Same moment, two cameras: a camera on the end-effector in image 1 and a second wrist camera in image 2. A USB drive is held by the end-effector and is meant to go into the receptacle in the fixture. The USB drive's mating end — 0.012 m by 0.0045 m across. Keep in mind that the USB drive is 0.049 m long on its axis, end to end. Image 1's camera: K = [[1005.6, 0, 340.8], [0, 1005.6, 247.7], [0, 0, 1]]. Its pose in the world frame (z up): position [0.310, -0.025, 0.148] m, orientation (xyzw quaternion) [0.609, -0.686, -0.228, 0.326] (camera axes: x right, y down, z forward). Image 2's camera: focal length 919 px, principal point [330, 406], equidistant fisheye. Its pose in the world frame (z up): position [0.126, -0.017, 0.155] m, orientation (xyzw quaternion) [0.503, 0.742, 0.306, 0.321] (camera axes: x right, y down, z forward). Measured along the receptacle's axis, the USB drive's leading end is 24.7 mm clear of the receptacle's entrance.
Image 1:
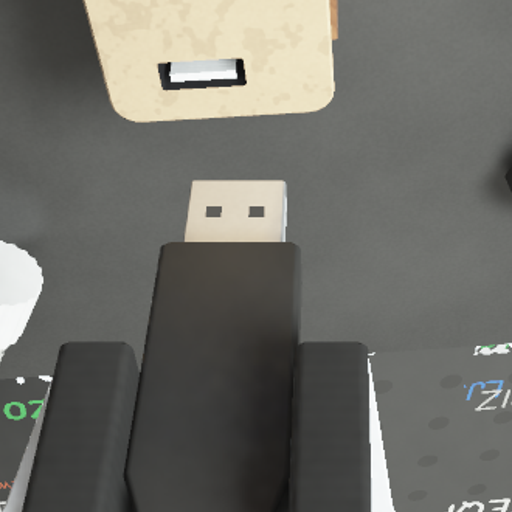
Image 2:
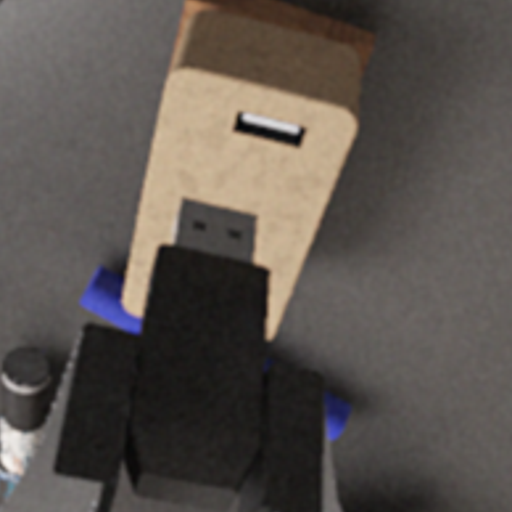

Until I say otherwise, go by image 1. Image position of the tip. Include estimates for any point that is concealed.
[239, 192]
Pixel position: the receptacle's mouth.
[202, 74]
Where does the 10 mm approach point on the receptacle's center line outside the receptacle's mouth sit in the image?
[198, 118]
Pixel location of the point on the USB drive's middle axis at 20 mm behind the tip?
[227, 314]
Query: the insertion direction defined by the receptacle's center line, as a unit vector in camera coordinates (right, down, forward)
[-0.04, -0.72, 0.69]
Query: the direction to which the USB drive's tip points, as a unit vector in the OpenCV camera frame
[0.00, -0.74, 0.67]
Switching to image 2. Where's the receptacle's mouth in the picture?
[269, 129]
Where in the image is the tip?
[216, 215]
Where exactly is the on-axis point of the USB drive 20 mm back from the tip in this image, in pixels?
[204, 313]
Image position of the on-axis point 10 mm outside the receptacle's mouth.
[263, 166]
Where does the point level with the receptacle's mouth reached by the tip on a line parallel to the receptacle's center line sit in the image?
[235, 118]
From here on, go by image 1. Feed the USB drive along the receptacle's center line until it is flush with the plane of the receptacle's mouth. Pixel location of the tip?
[245, 75]
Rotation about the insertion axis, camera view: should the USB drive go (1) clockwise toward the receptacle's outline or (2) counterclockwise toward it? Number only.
2
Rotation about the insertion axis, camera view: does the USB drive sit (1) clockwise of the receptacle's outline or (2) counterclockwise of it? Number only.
1
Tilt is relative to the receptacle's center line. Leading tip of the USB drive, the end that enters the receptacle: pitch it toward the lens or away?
Away
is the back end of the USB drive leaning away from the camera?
yes
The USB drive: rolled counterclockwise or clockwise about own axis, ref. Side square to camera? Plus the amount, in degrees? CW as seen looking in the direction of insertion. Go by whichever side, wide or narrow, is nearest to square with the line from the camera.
8° counterclockwise
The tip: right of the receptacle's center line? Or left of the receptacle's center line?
Right
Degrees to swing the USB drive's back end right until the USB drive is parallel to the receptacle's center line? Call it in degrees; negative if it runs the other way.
2
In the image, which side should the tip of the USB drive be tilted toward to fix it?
Left
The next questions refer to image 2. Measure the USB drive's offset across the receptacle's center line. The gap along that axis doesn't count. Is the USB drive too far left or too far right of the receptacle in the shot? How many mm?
Left, 6.0 mm
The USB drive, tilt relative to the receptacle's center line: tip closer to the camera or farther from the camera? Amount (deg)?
1° farther
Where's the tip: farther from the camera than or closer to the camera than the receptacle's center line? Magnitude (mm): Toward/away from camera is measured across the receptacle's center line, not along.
1.3 mm closer
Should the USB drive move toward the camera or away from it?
away
